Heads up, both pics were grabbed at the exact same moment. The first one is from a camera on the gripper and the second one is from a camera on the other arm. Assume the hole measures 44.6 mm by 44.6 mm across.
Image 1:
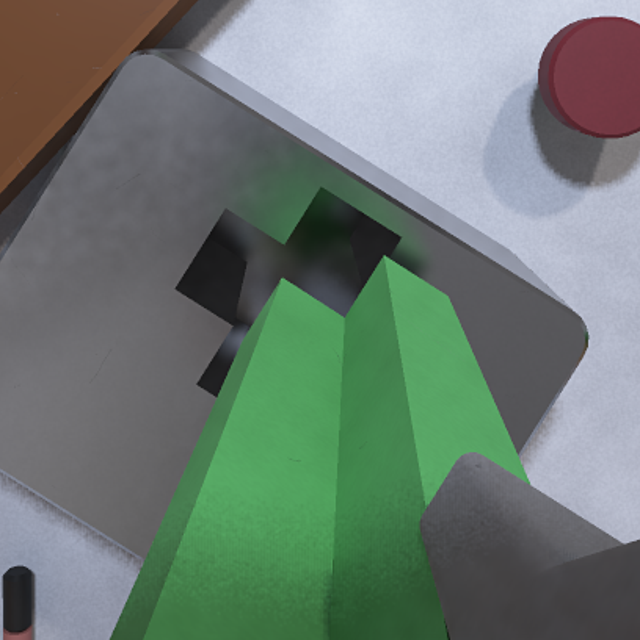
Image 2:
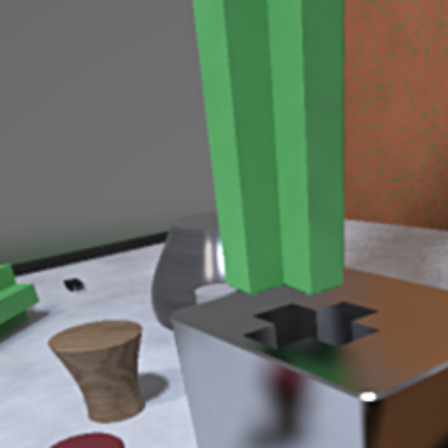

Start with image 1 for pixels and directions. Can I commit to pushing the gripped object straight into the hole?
Not yet. Swing the gripped object's tail end 3.2° to the right and 2.0° toward the bottom of the picture, pivoting on its tip. Shift the gripped object 10 mm to the left and 7 mm toward the top of the picture. Then guide it straight in.
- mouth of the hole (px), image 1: [299, 310]
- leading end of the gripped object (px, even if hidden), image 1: [356, 368]
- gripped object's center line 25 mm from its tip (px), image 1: [356, 409]
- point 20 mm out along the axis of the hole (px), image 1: [299, 339]
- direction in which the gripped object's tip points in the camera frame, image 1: [0.05, 0.04, 1.00]
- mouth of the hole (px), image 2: [313, 322]
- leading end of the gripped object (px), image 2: [287, 277]
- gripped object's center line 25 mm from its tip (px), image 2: [283, 197]
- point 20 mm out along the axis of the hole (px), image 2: [308, 261]
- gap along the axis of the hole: 13 mm
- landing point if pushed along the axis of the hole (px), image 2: [291, 314]
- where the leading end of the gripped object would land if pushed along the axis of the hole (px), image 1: [352, 349]
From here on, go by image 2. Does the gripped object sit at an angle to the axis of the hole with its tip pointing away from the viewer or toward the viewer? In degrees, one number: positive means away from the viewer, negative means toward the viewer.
+3.0
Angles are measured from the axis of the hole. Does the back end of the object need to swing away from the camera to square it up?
Yes
